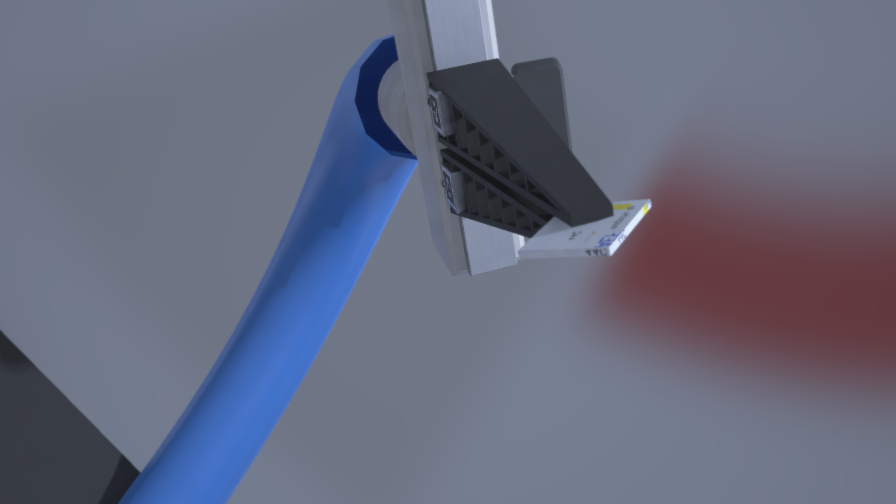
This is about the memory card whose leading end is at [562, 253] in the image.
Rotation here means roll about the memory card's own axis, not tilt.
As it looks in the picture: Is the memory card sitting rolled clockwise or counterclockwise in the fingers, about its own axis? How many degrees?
counterclockwise, 6°

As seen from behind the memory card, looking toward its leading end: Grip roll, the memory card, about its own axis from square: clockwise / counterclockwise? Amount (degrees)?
clockwise, 6°

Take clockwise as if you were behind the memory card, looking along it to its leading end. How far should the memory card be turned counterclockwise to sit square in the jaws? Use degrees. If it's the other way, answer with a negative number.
6
